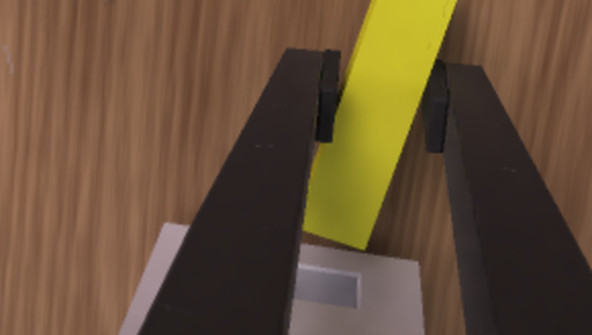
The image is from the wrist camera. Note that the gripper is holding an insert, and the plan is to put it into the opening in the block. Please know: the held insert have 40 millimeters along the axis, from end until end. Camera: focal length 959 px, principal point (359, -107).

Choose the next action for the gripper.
Swing the insert's back end 10° left and 4° towards the camera, pivoting on its leading end. Move the insert 5 mm towards the camera. Then guide it straight in.
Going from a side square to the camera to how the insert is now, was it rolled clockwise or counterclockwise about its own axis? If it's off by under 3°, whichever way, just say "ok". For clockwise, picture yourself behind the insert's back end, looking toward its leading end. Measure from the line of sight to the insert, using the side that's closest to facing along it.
Counterclockwise
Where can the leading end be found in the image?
(330, 226)
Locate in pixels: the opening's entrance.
(321, 284)
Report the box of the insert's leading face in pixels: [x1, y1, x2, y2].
[295, 203, 364, 250]
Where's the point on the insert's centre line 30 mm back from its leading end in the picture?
(398, 38)
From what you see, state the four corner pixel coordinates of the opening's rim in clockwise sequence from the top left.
(286, 263), (358, 274), (357, 306), (281, 295)
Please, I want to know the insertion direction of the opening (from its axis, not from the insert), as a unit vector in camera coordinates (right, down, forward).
[-0.16, 0.97, 0.19]
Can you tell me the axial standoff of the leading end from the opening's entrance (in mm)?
7 mm
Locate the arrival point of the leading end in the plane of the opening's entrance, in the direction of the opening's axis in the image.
(323, 266)
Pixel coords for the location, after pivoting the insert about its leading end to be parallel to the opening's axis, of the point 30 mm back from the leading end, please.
(363, 34)
